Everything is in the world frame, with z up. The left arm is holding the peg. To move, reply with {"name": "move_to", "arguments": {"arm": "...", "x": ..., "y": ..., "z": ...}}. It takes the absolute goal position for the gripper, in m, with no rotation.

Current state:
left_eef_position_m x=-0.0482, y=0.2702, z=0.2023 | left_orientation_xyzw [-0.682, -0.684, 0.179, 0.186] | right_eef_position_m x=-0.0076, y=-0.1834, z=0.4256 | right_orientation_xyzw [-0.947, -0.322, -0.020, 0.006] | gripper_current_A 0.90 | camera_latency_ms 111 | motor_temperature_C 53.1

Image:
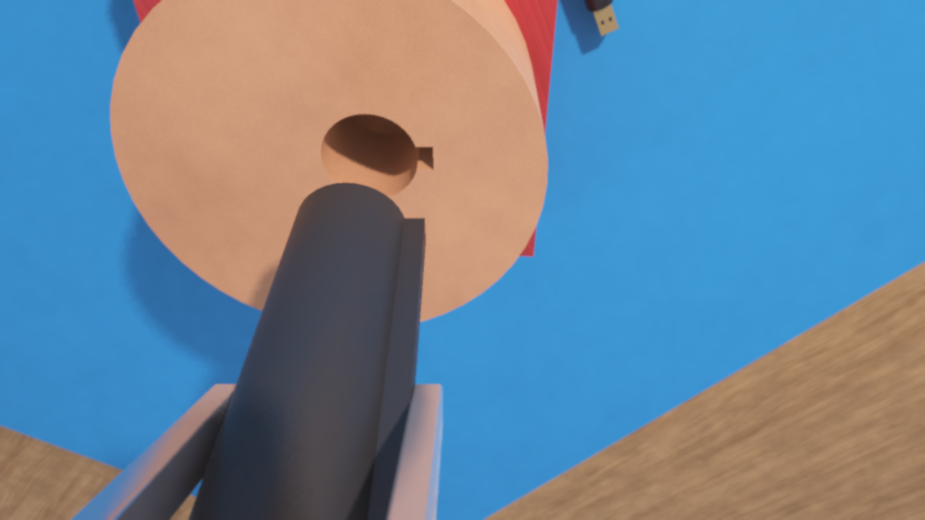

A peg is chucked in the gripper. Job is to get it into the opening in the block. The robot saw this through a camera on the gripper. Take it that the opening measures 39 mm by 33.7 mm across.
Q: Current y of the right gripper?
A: -0.1834
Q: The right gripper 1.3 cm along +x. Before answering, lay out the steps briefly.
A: Now at x=-0.0076, y=-0.1834, z=0.4256
Move by x=0.0130, y=0.0000, z=0.0000
x: -0.0076 + 0.0130 = 0.0054
y: -0.1834 + 0.0000 = -0.1834
z: 0.4256 + 0.0000 = 0.4256
Final answer: {"name": "move_to", "arguments": {"arm": "right", "x": 0.0054, "y": -0.1834, "z": 0.4256}}
